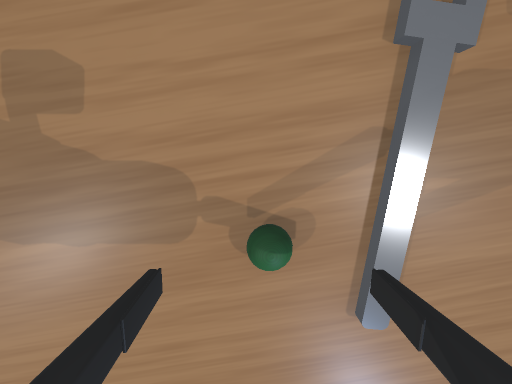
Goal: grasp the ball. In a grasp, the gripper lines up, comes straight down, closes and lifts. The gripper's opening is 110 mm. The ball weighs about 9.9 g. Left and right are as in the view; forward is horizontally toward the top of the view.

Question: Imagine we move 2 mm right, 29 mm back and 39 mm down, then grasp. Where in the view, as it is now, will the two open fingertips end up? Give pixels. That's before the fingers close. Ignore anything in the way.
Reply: (187, 287) and (343, 287)

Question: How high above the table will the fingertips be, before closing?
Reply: 17 mm

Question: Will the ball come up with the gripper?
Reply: No

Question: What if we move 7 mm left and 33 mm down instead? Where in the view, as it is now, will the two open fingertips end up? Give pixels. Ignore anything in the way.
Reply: (169, 253) and (336, 253)

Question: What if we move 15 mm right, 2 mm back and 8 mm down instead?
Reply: (194, 275) and (388, 276)

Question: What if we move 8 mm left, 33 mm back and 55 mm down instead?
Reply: (180, 281) and (323, 281)

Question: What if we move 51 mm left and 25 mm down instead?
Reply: (93, 259) and (270, 260)

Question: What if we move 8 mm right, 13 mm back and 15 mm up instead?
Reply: (170, 322) and (401, 321)

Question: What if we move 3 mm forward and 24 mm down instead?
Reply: (175, 255) and (352, 256)

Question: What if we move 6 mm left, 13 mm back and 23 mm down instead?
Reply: (166, 280) and (342, 280)
